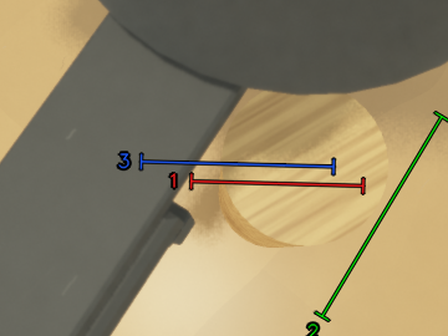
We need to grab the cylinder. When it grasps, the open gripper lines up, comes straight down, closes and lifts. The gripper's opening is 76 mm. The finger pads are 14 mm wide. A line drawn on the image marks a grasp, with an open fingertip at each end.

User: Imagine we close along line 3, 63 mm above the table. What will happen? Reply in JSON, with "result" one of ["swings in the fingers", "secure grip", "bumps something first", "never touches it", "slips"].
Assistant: {"result": "bumps something first"}
